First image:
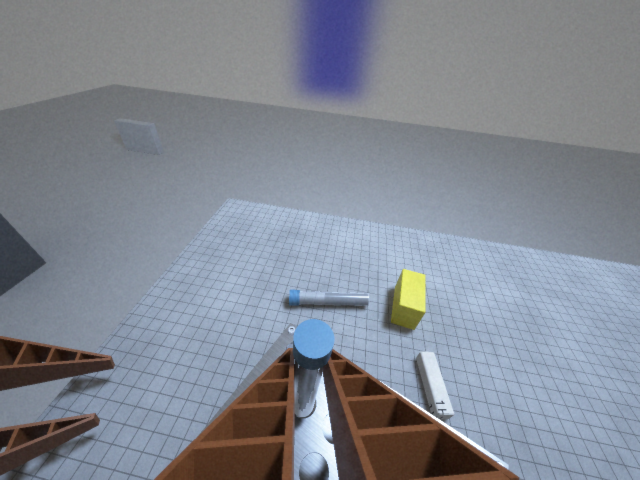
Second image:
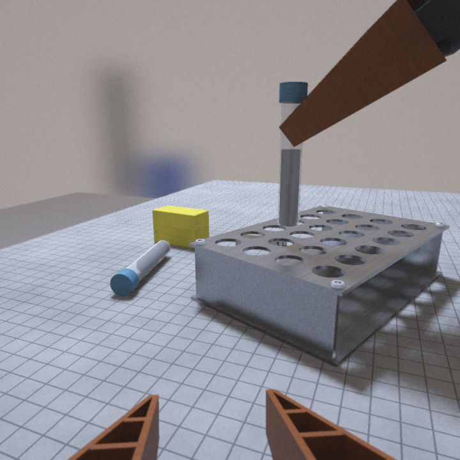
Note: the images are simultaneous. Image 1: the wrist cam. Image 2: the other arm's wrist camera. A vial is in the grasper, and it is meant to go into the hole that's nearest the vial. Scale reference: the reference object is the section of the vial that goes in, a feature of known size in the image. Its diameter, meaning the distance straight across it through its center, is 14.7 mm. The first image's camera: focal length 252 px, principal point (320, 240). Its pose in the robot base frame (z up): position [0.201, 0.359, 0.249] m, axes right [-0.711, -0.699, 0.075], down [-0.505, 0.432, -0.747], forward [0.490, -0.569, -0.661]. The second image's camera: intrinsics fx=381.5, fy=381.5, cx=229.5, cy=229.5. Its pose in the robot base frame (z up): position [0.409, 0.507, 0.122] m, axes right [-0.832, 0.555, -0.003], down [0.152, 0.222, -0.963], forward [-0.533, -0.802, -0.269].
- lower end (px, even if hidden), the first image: (302, 404)
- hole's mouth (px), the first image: (303, 403)
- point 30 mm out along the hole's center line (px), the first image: (305, 388)
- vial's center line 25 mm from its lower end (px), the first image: (304, 391)
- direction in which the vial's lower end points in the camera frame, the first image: [-0.10, 0.75, 0.66]
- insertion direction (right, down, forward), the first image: [-0.08, 0.75, 0.66]
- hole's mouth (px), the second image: (281, 241)
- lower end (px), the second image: (288, 224)
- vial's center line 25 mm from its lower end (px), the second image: (289, 187)
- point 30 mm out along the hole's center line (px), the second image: (282, 199)
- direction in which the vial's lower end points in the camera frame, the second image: [0.00, 0.97, 0.25]
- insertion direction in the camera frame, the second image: [0.00, 0.96, 0.27]
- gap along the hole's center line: 13.3 mm
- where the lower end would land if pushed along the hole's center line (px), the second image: (287, 242)
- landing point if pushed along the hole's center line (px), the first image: (302, 410)
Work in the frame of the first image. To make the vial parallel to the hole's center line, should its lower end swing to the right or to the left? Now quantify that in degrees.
1° right
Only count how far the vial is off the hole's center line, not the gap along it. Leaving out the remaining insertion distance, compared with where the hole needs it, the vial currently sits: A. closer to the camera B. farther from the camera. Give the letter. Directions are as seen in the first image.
A
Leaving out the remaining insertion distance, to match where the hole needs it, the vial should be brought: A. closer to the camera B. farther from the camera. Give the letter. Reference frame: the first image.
B
